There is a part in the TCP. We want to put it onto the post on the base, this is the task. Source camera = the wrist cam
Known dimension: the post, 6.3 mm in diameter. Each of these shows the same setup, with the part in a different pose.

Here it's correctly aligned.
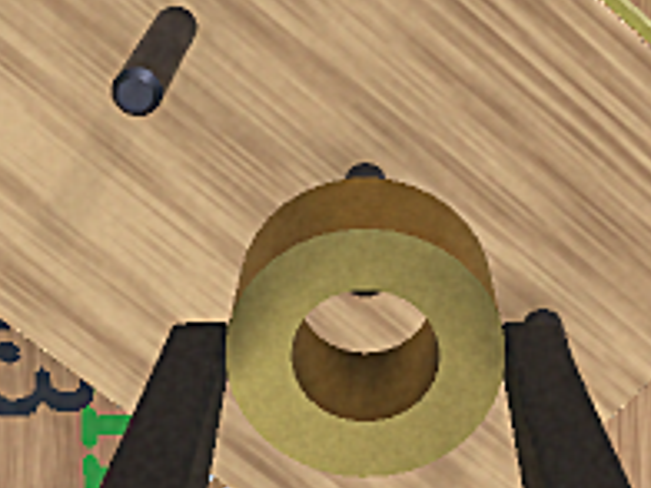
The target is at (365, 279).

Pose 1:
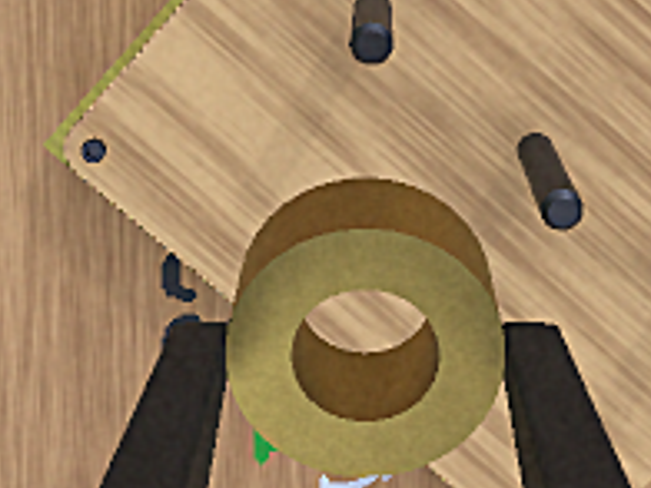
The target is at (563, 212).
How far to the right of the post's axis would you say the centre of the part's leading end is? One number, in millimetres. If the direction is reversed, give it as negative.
-27.9

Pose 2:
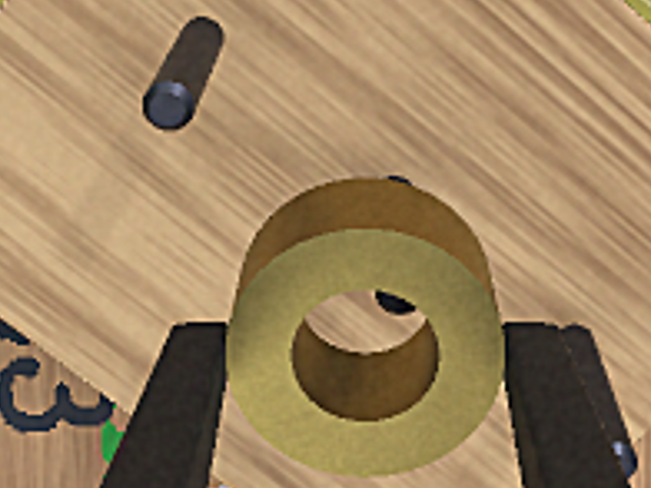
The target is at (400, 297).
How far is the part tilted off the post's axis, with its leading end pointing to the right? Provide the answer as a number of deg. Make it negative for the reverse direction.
0.1
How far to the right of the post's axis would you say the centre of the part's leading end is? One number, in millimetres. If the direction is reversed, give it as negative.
-4.3
